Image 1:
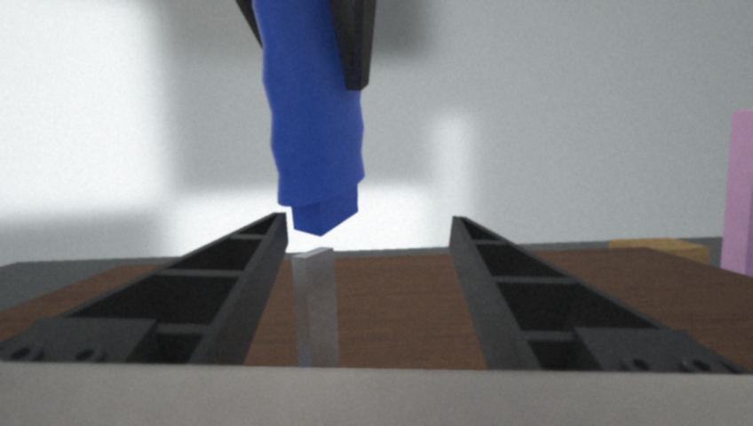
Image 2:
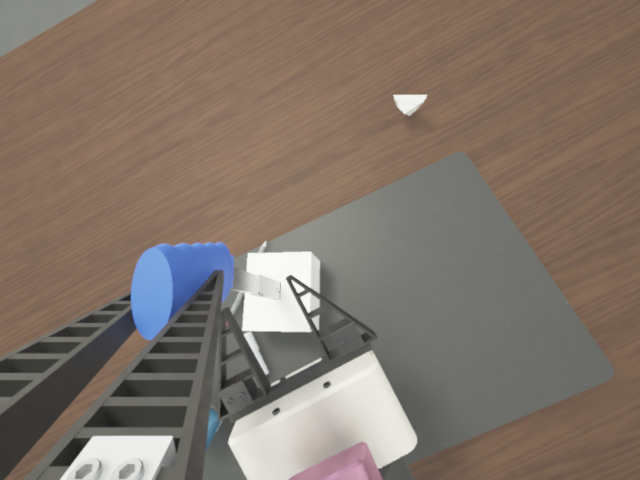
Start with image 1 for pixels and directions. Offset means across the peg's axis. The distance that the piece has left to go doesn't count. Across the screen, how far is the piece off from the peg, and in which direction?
5.1 mm to the right
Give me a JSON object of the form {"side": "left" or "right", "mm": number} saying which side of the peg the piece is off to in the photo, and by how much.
{"side": "right", "mm": 5.1}
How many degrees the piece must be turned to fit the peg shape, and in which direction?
3.1° counterclockwise
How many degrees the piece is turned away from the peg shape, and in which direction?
3.1° clockwise
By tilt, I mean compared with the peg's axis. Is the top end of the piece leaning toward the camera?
Yes
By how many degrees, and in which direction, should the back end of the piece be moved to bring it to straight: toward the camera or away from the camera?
17.0°, away from the camera
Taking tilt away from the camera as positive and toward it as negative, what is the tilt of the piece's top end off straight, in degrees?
-17.0°
